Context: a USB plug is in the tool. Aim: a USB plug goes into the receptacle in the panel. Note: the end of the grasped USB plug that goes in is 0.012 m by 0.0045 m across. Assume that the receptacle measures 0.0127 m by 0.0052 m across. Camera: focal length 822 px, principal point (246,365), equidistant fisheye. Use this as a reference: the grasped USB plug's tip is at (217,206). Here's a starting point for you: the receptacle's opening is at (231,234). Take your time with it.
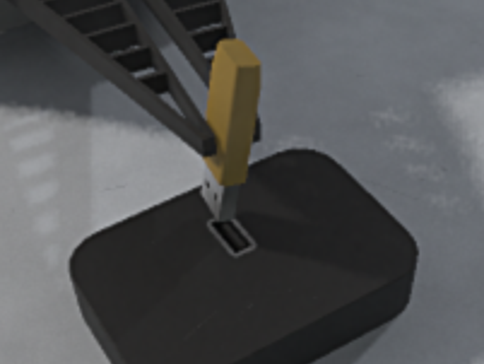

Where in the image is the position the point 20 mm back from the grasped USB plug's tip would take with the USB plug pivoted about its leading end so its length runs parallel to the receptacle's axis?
(212,146)
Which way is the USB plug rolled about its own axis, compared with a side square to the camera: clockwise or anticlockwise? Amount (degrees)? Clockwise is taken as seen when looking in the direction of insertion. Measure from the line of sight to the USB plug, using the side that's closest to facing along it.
27° anticlockwise
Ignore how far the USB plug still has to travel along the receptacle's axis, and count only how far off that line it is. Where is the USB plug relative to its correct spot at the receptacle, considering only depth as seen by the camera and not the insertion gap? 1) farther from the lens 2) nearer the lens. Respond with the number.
1
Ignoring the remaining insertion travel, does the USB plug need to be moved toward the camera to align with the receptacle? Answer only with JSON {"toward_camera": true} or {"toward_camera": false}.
{"toward_camera": true}
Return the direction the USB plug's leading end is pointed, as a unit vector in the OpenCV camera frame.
[-0.13, 0.62, 0.77]
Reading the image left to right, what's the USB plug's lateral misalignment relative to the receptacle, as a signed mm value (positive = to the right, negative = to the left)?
-2.9 mm
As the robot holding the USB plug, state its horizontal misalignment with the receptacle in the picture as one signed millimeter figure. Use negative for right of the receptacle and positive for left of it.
+2.9 mm
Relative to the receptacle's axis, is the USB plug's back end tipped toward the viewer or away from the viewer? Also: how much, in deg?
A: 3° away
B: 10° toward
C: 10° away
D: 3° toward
A
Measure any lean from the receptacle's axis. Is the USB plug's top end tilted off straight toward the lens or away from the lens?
Away from the lens, 3 degrees.
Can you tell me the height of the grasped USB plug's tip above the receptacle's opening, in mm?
4.9
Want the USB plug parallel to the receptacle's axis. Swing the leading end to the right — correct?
yes
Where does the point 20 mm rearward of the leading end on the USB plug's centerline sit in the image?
(226,142)
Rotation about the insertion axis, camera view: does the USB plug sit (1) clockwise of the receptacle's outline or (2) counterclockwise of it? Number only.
1
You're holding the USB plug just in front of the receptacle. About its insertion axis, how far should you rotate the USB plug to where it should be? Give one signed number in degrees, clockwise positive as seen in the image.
-8°
